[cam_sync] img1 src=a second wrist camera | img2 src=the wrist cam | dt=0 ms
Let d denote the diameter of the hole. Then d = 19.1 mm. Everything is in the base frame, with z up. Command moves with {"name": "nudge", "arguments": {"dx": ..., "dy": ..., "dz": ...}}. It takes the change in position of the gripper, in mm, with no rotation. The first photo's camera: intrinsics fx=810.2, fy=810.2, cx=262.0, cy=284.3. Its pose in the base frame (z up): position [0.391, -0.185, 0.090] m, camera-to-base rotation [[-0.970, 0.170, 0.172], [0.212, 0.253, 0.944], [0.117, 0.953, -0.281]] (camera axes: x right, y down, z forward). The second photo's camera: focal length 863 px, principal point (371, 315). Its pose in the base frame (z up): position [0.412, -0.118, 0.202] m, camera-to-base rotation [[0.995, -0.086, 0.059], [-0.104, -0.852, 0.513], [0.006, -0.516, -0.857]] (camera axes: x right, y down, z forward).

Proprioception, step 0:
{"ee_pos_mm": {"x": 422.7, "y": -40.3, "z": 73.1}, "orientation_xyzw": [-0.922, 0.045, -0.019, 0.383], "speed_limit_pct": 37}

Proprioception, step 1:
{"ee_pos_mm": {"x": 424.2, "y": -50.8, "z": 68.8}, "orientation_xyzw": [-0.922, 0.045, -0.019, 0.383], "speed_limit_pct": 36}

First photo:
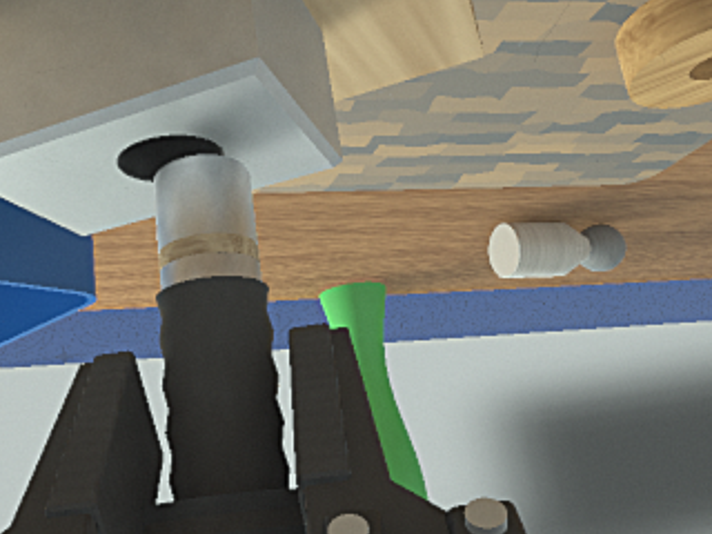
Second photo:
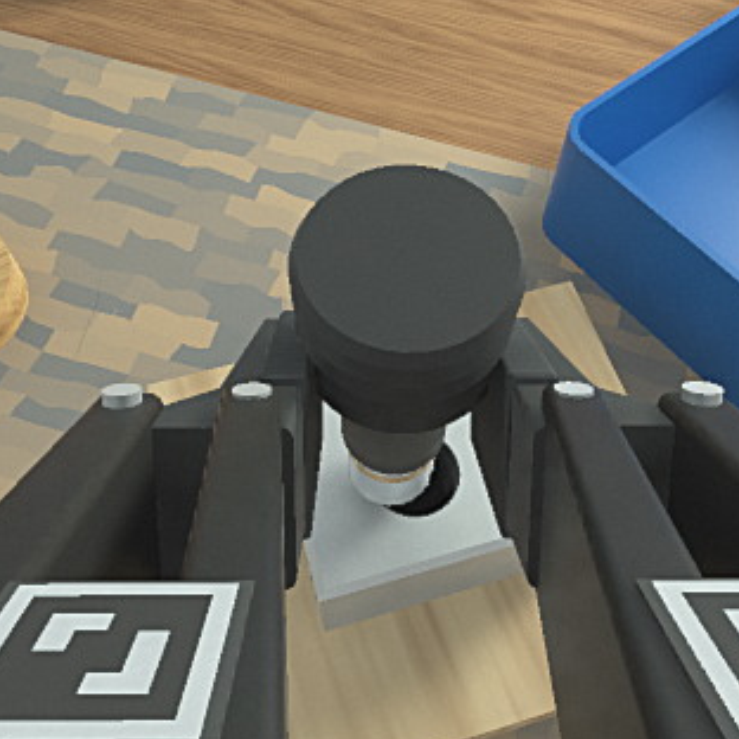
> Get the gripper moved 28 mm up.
{"name": "nudge", "arguments": {"dx": 0.0, "dy": 0.0, "dz": 28.0}}
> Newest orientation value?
[-0.922, 0.045, -0.019, 0.383]
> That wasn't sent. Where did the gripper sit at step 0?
{"x": 422.7, "y": -40.3, "z": 73.1}
